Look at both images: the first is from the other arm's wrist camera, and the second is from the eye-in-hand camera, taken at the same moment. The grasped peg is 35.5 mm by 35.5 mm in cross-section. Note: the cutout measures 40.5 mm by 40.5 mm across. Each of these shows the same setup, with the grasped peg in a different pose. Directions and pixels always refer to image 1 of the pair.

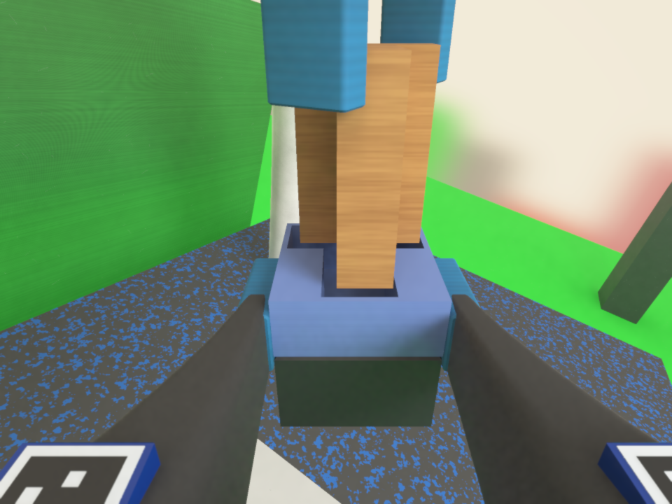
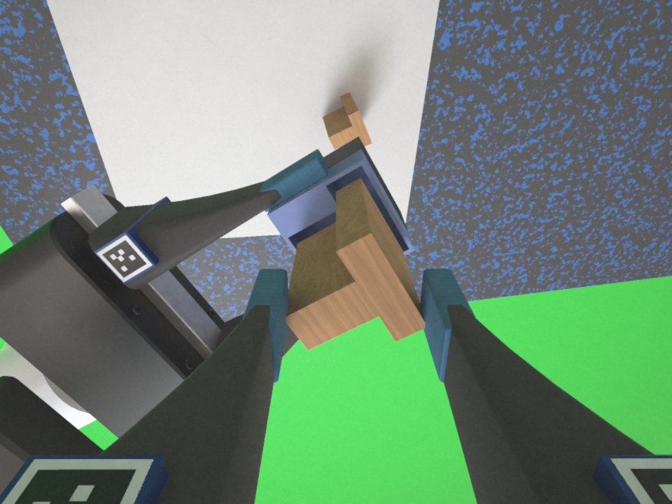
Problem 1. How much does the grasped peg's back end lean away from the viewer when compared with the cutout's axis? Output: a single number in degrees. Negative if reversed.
1

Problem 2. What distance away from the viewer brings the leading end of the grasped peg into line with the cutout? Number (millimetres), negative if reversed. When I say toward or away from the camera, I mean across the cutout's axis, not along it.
0.0
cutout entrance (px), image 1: (356, 256)

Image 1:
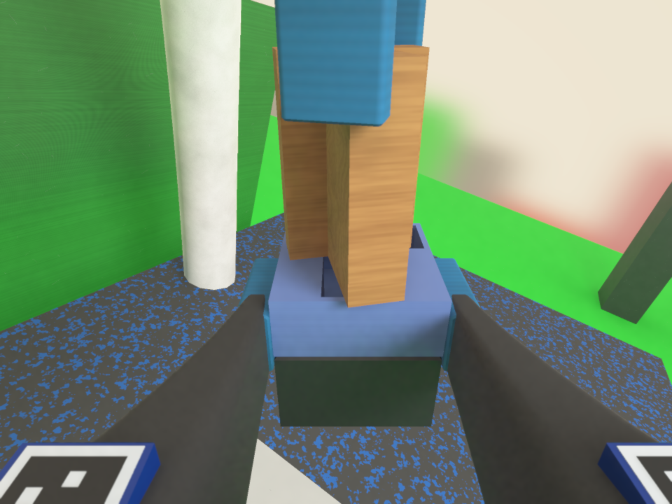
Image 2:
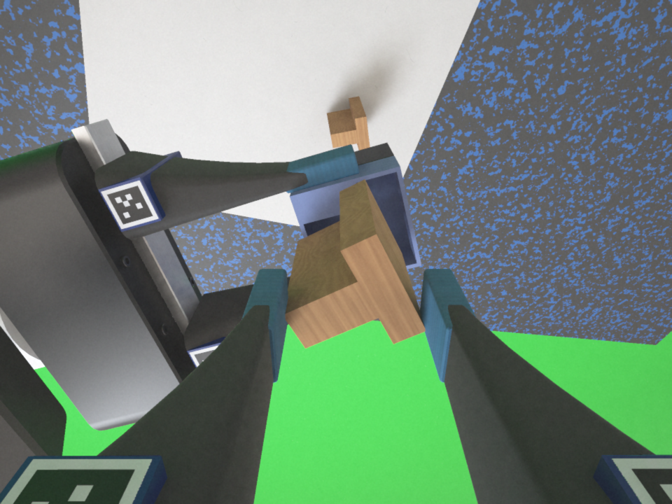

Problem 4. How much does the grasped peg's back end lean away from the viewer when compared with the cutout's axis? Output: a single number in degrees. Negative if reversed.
0

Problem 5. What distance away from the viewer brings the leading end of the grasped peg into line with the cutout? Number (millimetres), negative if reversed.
5.9
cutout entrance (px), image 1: (356, 256)
